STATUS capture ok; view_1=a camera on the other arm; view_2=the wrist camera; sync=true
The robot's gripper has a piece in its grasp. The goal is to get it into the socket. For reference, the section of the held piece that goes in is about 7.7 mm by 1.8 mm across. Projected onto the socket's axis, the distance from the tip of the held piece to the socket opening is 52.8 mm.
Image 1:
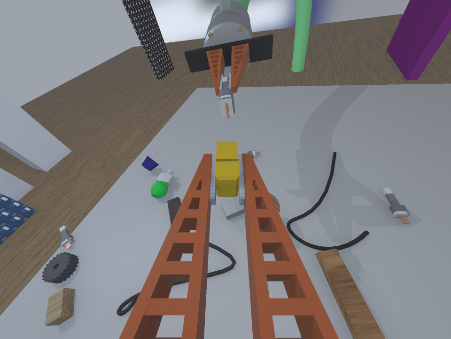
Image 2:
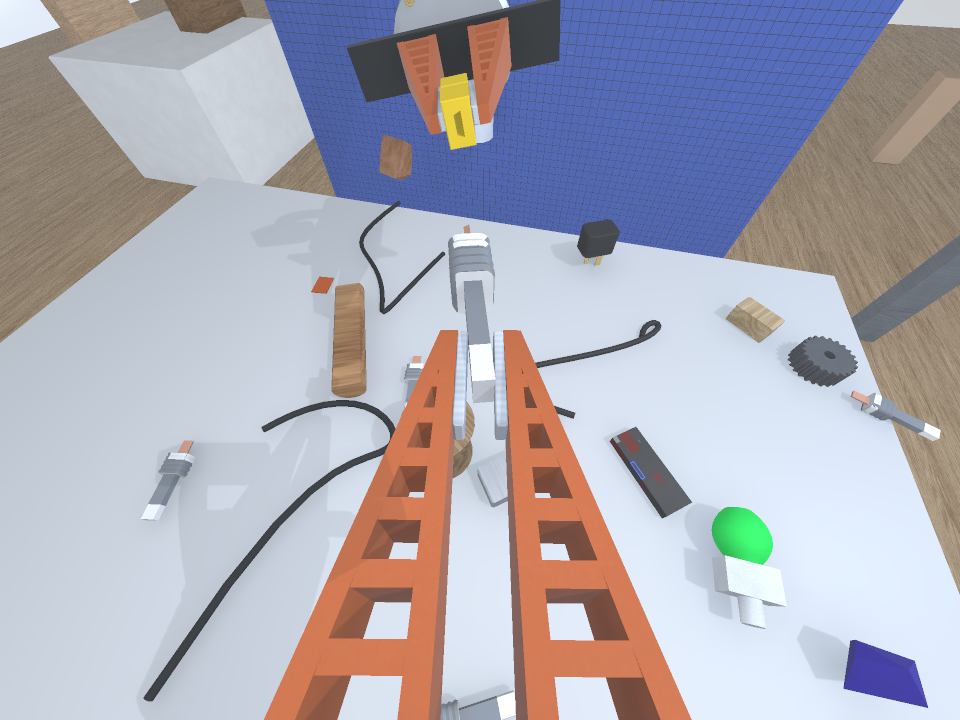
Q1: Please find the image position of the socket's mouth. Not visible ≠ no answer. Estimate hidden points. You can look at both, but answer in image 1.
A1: [227, 152]

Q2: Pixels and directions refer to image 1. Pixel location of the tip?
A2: [227, 115]

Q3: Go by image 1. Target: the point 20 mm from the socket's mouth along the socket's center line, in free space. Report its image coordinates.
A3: [227, 130]

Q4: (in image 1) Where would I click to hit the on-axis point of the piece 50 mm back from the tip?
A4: [225, 85]

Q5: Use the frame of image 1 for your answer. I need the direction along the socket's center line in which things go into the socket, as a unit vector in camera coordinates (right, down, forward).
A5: [0.00, 0.77, -0.64]

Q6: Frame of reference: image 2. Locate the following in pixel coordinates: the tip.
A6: [466, 234]

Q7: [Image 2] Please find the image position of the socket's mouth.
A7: [459, 124]

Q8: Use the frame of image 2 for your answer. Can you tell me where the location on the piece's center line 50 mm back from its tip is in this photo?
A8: [480, 361]

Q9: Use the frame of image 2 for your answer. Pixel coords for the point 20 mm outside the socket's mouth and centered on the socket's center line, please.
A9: [460, 150]

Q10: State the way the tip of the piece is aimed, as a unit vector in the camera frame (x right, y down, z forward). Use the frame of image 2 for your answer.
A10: [-0.09, -0.80, 0.59]

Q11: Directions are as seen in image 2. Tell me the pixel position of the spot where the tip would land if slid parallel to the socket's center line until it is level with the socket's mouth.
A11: [462, 152]

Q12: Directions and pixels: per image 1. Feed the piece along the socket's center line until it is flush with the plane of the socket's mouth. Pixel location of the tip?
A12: [228, 164]

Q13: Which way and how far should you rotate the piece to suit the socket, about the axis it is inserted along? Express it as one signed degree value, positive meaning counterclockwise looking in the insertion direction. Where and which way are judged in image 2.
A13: +9°

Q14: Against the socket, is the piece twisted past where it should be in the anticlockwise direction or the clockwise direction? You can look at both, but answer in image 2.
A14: clockwise

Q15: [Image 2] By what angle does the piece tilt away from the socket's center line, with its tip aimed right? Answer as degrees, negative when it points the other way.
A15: -2

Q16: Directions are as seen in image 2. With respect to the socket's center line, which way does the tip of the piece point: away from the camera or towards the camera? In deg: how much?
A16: Away, 2°

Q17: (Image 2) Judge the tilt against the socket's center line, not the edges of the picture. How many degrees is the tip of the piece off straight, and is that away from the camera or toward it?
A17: 2°, away from the camera

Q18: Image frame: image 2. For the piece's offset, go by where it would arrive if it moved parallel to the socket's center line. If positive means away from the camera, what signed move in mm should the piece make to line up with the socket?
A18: -10.1 mm

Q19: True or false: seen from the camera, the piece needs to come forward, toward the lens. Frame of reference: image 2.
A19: True
